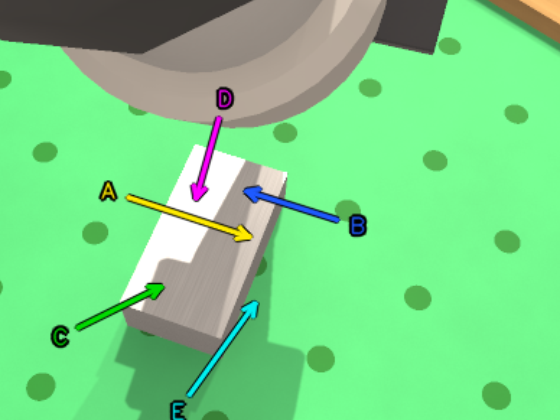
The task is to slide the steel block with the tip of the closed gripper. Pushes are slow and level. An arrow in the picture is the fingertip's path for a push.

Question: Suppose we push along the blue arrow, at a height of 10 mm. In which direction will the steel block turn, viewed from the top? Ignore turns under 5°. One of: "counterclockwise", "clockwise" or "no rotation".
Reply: counterclockwise
